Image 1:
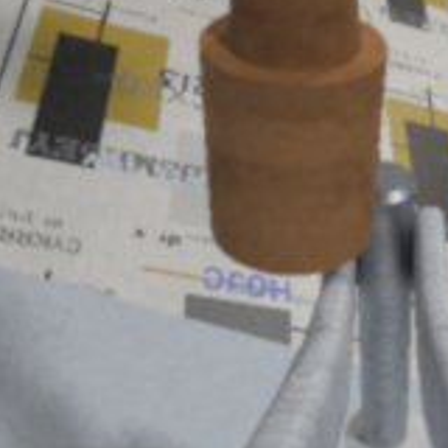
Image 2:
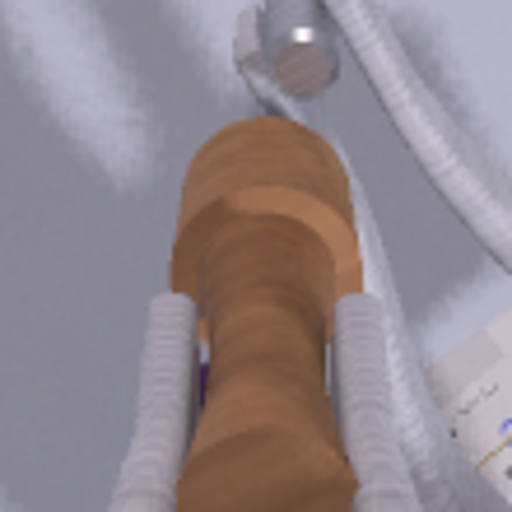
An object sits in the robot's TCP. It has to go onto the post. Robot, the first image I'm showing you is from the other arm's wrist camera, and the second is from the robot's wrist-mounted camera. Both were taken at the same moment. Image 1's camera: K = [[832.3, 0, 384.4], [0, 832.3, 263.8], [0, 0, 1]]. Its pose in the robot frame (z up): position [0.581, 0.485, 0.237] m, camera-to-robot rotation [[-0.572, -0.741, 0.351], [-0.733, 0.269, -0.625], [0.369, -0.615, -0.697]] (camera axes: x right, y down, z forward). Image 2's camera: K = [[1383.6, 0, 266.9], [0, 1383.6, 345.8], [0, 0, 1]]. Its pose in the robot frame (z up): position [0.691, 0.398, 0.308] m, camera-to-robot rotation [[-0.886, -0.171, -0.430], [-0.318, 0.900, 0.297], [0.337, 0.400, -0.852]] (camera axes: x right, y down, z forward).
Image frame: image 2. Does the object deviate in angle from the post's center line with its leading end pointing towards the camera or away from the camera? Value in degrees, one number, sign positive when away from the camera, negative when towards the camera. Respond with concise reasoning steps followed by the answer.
If it were straight, the object would be seen about 29° from end-on
It's seen about 20° from end-on
Its back end leans 29 - 20 = 9° towards the camera, so its leading end points away from the camera
So: +9

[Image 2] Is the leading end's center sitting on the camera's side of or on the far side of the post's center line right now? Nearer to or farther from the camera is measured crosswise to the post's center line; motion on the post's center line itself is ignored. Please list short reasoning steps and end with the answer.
Image 2: leading end at (266, 197), post at (303, 68)
Image 1: leading end at (292, 226), post at (384, 176)
Let g be the gap along the axis, d the offset away from image 2's camera, and s the offset to the right in image 2
s ≈ -4.5 mm
In image 2 it looks 14.3 mm out along the axis: 0.4 g + 0.92 d + 0.03 s = 14.3
In image 1 it looks -6.0 mm out along the axis: 0.76 g - 0.57 d - 0.31 s = -6.0
Solving: g = 1.5 mm, d = 15.0 mm
So: Far side
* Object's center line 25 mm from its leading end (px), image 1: (294, 28)
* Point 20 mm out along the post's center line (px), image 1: (384, 41)
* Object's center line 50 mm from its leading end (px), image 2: (267, 405)
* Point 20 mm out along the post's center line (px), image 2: (307, 151)
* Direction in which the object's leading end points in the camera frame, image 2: [0.00, -0.44, 0.90]
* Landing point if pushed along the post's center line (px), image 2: (266, 191)
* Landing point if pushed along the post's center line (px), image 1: (293, 235)
